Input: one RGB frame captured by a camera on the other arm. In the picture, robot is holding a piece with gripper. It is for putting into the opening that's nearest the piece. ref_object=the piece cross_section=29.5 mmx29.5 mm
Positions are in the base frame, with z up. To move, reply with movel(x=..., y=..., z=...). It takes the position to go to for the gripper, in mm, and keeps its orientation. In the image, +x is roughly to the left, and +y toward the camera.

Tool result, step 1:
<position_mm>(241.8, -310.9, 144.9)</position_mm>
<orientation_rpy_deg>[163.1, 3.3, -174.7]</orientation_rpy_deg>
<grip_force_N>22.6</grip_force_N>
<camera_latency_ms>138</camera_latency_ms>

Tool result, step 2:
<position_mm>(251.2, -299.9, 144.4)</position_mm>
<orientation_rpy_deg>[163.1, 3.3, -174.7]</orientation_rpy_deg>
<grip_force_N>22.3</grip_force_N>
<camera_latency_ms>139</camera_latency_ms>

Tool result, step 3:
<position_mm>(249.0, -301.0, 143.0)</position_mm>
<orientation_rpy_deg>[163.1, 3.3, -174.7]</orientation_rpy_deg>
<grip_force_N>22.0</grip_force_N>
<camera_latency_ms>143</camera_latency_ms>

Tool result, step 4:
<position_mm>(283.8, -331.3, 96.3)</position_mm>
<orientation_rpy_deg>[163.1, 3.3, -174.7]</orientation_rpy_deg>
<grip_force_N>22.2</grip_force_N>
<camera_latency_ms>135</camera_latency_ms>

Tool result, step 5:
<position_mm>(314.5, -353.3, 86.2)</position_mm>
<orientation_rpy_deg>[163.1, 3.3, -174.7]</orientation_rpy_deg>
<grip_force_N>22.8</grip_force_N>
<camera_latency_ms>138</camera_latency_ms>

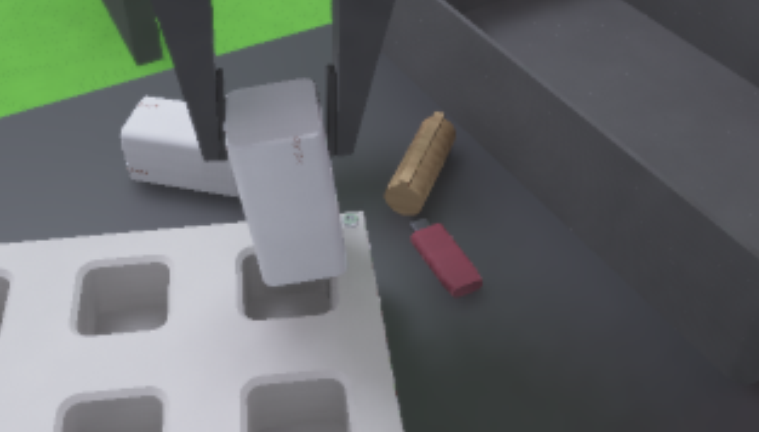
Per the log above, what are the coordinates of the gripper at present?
(314.5, -353.3, 86.2)
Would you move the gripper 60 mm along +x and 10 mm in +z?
movel(x=374.5, y=-353.3, z=96.2)
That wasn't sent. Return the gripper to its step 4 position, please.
movel(x=283.8, y=-331.3, z=96.3)
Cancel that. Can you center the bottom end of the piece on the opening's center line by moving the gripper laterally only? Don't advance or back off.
movel(x=320.4, y=-343.5, z=86.2)
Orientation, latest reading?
[163.1, 3.3, -174.7]
